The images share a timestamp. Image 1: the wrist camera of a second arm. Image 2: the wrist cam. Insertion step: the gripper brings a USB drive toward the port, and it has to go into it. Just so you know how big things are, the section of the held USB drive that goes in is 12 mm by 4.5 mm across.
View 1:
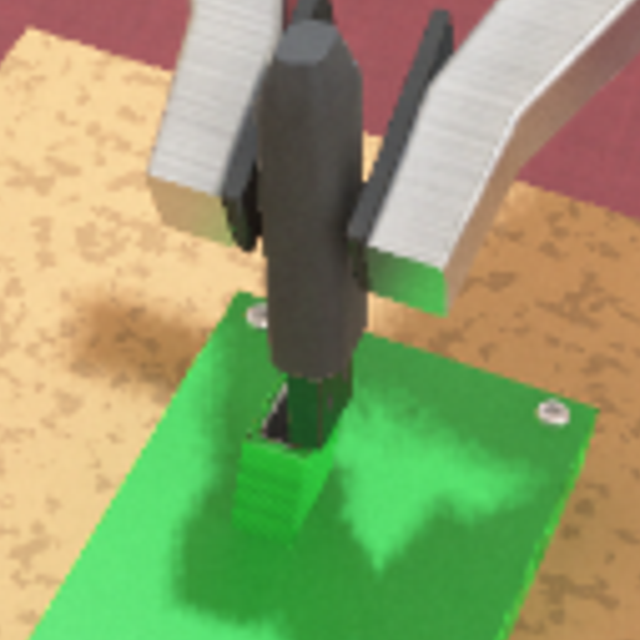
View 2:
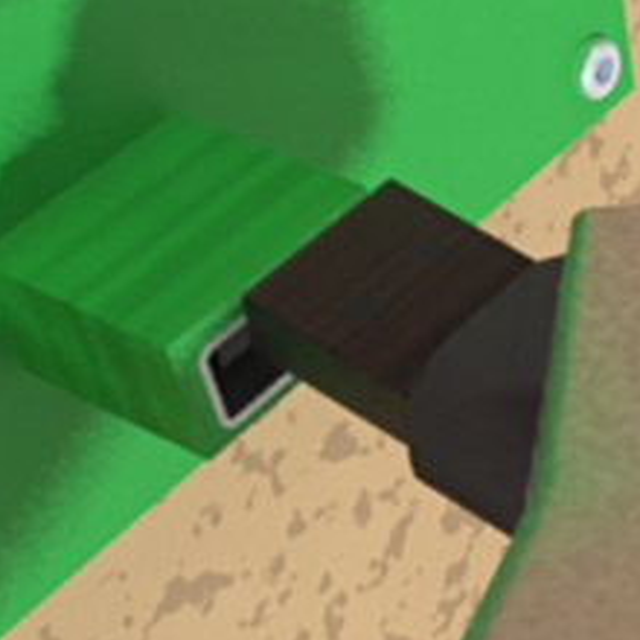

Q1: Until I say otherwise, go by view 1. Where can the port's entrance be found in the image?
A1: [296, 410]

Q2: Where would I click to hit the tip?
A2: [321, 420]

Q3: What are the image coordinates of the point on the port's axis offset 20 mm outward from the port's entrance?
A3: [317, 290]

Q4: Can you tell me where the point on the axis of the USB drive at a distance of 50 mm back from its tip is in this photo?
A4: [307, 73]

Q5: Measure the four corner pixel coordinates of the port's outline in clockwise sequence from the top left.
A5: [294, 374], [330, 386], [297, 447], [261, 435]

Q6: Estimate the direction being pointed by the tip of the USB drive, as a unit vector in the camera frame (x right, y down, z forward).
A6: [0.08, 0.69, 0.72]

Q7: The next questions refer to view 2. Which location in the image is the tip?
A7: [320, 261]

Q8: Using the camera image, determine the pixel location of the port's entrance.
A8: [294, 324]

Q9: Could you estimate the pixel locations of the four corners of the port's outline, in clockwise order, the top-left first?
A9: [203, 356], [358, 229], [376, 296], [228, 423]

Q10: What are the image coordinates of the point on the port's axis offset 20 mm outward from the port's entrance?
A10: [575, 448]

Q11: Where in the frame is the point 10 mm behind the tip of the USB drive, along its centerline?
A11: [461, 345]

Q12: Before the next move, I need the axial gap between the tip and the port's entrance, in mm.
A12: 1.5 mm

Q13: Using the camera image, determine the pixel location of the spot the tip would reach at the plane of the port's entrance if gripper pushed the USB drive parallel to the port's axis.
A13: [299, 252]

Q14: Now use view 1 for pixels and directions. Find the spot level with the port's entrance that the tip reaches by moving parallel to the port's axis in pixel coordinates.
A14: [319, 429]

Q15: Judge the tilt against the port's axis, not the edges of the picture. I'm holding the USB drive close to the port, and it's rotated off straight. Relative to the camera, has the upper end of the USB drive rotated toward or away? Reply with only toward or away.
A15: away

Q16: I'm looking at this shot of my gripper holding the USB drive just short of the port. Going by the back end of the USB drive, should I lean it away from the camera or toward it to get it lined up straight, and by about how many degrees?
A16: Toward the camera, 3°

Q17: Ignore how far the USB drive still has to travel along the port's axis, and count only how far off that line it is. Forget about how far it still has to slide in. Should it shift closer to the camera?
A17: No

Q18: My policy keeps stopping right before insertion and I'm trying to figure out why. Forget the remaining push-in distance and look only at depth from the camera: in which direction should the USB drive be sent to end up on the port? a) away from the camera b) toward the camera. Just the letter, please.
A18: a

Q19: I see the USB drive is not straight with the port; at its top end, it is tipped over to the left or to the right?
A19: It is tipped to the left.

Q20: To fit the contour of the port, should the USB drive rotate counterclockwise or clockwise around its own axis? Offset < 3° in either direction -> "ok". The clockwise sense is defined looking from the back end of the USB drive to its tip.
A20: ok

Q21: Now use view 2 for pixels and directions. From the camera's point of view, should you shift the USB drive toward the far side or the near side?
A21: The far side
